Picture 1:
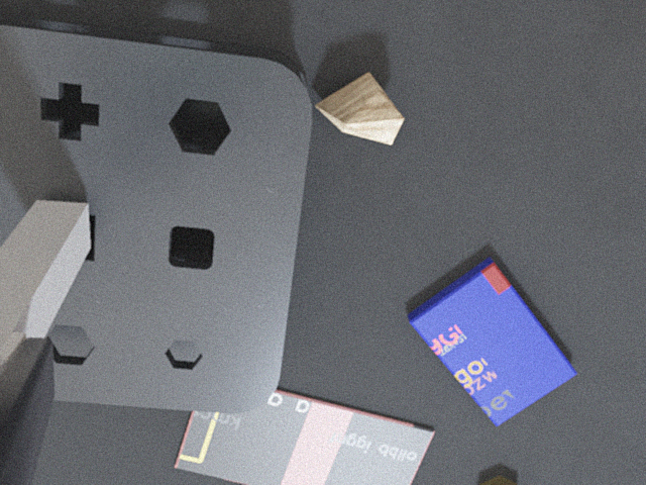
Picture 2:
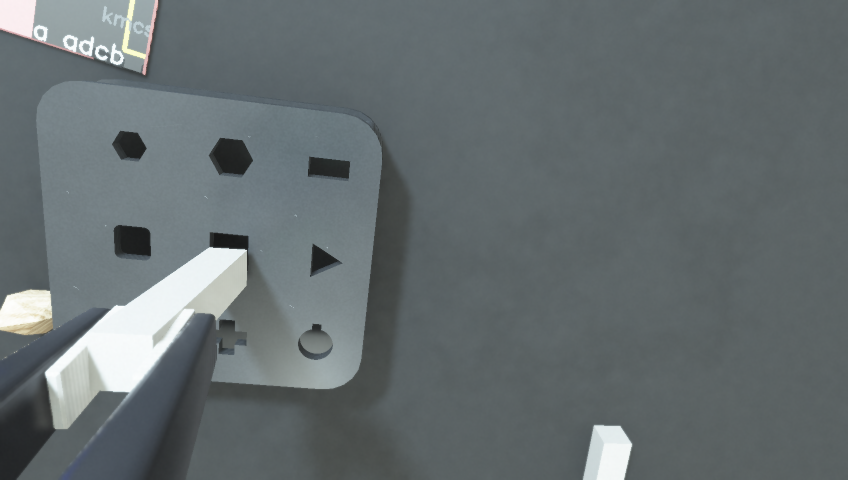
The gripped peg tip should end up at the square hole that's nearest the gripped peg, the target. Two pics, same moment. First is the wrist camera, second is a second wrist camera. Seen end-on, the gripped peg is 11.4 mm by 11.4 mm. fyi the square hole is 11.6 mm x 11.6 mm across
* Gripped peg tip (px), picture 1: (64, 224)
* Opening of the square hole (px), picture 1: (69, 235)
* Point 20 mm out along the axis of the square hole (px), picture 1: (43, 269)
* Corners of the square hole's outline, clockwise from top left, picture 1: (44, 210), (94, 215), (94, 260), (44, 256)
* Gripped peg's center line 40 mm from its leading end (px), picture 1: (4, 318)
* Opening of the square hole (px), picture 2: (228, 252)
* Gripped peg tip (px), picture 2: (228, 266)
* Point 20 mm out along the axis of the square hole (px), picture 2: (208, 275)
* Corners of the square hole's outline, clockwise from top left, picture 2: (209, 232), (248, 236), (247, 271), (209, 267)
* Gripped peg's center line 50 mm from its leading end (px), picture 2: (163, 324)
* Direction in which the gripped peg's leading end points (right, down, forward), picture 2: [-0.07, -0.21, 0.98]
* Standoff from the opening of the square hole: 2.5 mm
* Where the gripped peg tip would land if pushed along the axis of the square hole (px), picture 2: (230, 263)
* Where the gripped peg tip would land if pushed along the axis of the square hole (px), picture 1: (67, 220)
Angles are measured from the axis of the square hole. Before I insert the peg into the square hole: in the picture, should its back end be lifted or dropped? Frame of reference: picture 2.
Dropped
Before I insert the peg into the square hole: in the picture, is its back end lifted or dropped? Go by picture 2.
Lifted
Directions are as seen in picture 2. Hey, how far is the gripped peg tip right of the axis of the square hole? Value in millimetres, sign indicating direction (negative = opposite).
+0.1
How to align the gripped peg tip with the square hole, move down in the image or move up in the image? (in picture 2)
Up
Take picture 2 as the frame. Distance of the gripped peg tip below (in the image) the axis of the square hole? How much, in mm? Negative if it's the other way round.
+3.8
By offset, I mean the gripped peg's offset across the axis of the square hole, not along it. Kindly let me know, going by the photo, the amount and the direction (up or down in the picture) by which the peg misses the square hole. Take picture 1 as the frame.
Up, 3.8 mm
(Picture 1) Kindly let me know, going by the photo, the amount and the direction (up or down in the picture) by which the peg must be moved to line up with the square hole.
Down, 3.8 mm
